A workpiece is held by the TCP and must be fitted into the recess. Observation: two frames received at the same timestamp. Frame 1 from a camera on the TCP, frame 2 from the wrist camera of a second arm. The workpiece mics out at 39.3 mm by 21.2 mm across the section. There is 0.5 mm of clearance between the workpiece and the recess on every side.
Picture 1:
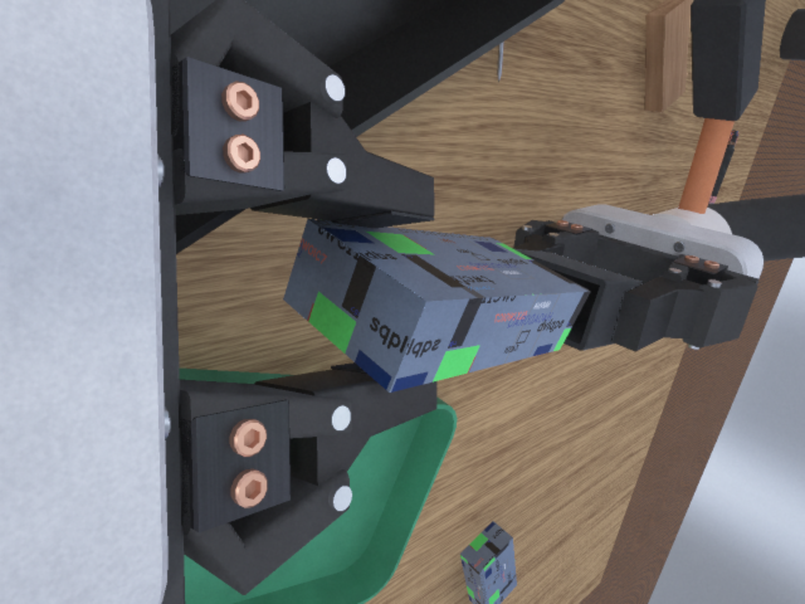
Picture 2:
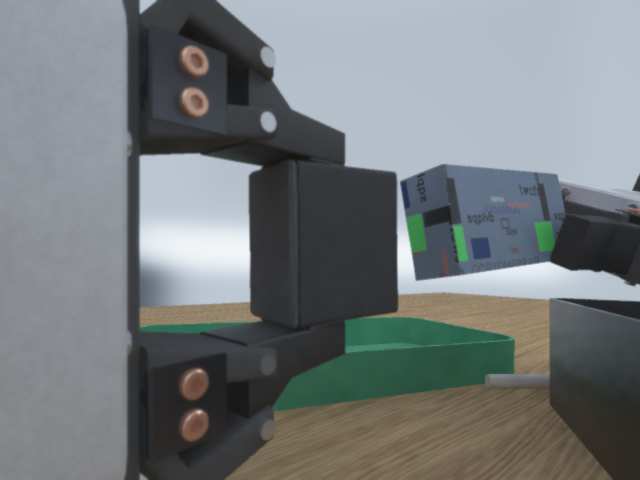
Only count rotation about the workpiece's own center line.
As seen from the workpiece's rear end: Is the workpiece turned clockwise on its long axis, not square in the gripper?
yes
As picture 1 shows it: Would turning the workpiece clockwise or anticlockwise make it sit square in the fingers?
anticlockwise
